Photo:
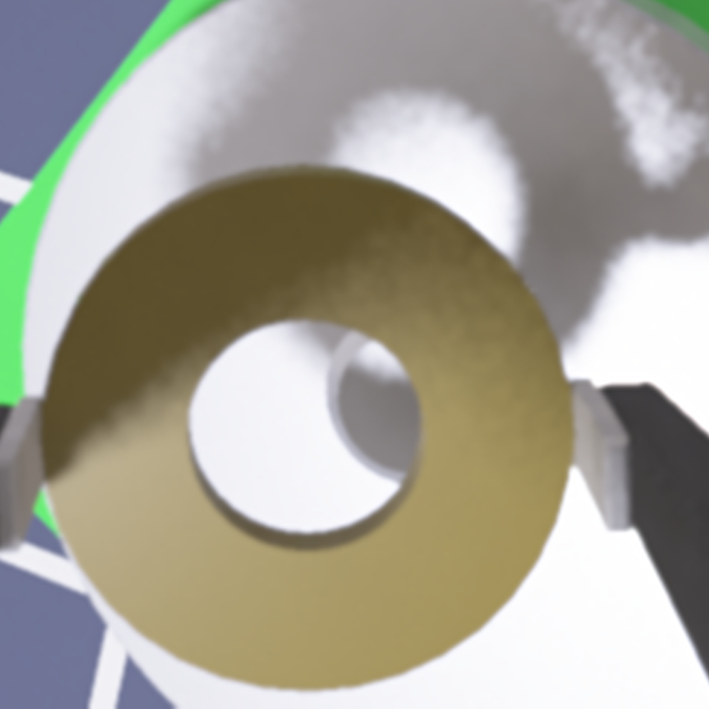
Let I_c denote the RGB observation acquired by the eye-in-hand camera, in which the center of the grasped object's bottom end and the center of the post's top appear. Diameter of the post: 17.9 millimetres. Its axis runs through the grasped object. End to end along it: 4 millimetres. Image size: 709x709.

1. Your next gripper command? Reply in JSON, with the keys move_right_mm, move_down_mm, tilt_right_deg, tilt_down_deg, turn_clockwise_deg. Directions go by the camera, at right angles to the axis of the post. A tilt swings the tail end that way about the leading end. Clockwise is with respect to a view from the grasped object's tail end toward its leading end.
{"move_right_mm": 0.6, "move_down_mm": 6.8, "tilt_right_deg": -19, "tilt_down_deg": -3, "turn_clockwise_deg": 0}
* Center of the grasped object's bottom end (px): (305, 419)
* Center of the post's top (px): (403, 405)
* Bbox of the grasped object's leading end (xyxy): [46, 163, 565, 667]
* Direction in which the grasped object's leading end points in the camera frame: [0.02, -0.10, 0.99]
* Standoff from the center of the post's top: 29.3 mm
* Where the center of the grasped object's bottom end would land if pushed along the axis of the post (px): (397, 337)
